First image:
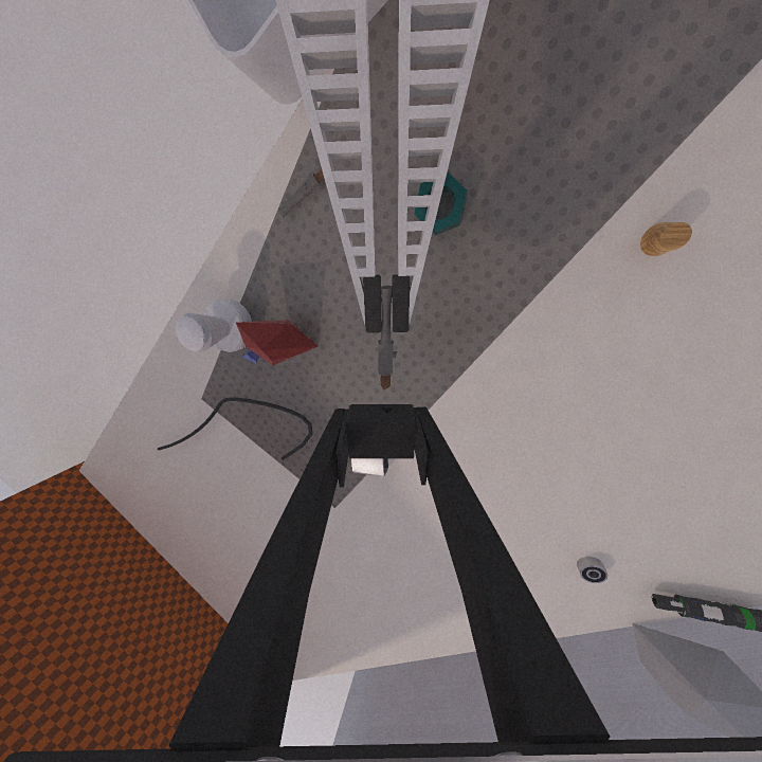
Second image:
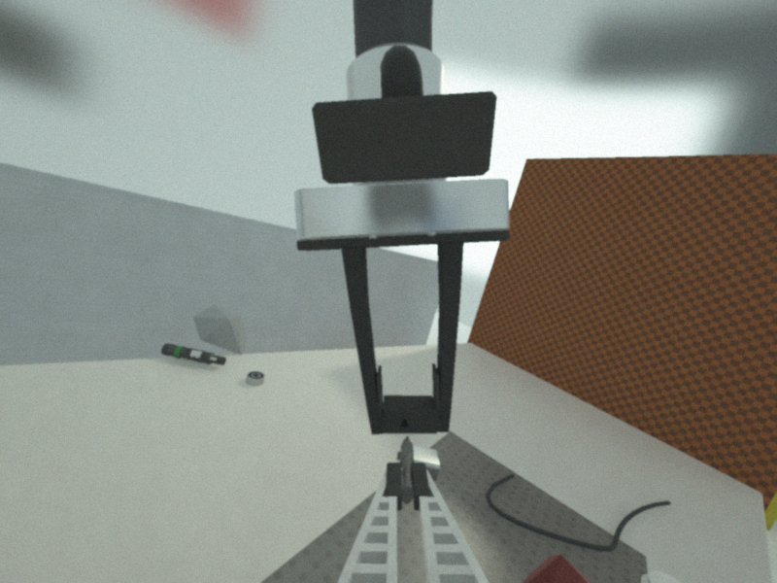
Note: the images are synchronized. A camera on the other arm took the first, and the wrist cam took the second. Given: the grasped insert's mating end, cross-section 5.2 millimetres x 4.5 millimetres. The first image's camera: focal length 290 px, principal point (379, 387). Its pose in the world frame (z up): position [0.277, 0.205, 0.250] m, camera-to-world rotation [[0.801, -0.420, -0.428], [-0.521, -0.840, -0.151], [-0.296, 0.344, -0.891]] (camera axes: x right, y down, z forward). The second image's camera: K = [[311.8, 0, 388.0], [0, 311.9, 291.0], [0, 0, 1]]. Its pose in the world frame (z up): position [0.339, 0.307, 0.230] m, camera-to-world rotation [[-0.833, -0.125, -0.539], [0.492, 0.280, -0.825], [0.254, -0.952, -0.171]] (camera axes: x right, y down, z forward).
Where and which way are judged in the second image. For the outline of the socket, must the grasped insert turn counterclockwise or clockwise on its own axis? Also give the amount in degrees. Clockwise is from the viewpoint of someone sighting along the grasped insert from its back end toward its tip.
Hard to tell from this view: probably between 3° counterclockwise and 33° counterclockwise. I'd look again from closer, or from another side.

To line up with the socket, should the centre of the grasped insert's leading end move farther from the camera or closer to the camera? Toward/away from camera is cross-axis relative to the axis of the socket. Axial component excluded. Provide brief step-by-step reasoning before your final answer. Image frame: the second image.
The second image: tip at (407, 439), socket at (404, 424)
The first image: tip at (384, 387), socket at (387, 409)
Let g be the gap along the axis, d the offset away from the second image's camera, and s the offset to the right in the second image
s ≈ 0.8 mm
In the second image it looks 8.7 mm out along the axis: 0.43 g + 0.9 d = 8.7
In the first image it looks 11.7 mm out along the axis: 0.84 g + 0.54 d - 0.03 s = 11.7
Solving: g = 11.2 mm, d = 4.3 mm
Final answer: Closer
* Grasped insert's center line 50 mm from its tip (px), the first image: (386, 289)
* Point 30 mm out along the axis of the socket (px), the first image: (386, 357)
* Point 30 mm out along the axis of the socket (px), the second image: (406, 449)
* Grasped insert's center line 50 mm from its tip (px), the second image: (407, 493)
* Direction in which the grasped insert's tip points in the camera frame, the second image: [0.06, -0.02, 1.00]
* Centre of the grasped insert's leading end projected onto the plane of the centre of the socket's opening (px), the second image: (406, 430)
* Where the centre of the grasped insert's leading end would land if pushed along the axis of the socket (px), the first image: (385, 405)
